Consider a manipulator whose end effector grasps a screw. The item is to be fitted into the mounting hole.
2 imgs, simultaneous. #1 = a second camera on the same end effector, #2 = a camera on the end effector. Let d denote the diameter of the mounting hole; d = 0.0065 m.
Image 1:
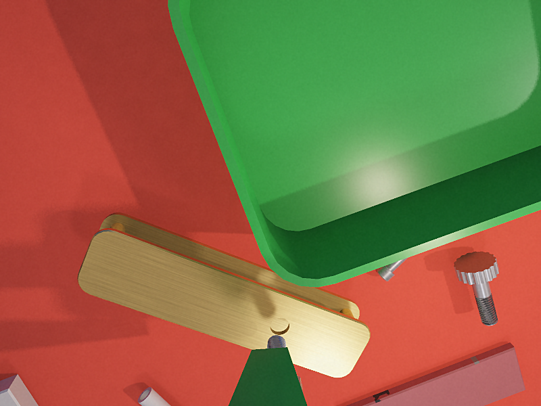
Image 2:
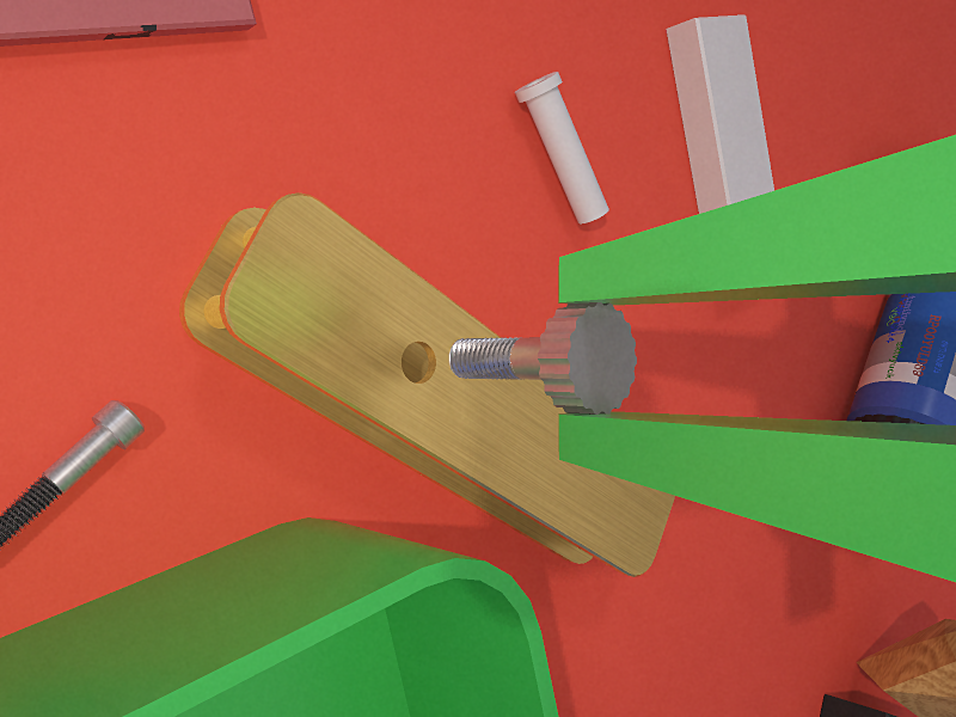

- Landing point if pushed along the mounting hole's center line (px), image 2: (429, 359)
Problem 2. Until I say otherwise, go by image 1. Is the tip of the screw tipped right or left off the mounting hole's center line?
Right
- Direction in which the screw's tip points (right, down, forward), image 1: [0.01, -0.30, 0.95]
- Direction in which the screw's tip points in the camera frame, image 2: [-0.70, 0.00, 0.71]
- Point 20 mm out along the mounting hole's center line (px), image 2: (503, 361)
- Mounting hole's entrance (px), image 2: (418, 362)
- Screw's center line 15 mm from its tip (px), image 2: (538, 358)
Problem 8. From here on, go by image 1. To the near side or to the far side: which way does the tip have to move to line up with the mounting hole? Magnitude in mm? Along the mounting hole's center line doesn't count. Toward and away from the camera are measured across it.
Near side, 0.4 mm
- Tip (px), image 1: (276, 342)
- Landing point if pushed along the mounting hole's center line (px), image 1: (274, 328)
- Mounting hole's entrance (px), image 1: (279, 326)
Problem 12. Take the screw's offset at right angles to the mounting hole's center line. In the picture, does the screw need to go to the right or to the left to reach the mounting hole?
It needs to go to the right.
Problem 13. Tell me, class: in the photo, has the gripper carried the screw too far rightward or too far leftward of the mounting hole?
It has carried it too far leftward.
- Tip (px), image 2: (462, 358)
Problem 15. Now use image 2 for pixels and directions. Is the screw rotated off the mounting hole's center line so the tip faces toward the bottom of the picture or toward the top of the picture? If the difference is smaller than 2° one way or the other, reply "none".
none
